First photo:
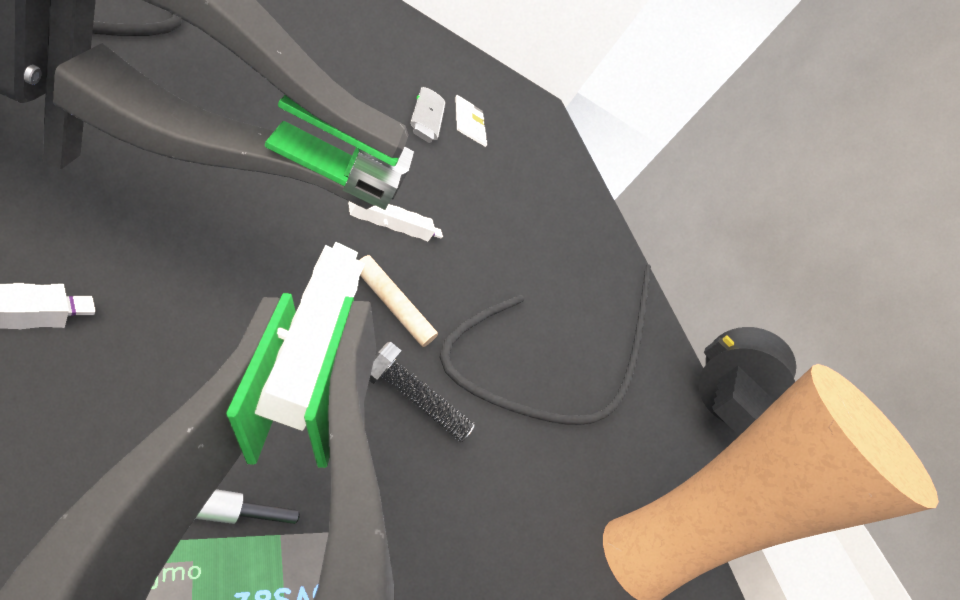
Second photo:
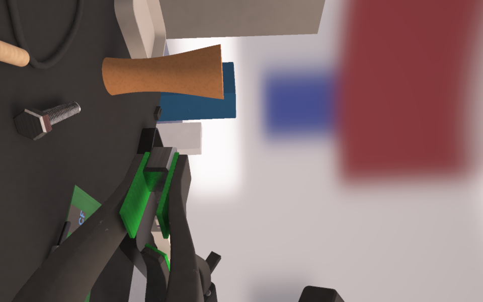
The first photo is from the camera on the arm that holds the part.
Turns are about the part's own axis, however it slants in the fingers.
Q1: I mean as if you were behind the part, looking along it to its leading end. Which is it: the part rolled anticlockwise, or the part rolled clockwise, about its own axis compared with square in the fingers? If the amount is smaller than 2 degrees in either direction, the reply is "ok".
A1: clockwise
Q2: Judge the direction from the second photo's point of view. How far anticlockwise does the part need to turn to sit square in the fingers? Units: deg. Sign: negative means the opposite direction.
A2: -29
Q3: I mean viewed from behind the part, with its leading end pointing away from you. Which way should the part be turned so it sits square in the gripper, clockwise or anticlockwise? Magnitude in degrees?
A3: anticlockwise, 29 degrees
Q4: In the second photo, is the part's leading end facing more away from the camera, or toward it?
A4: toward
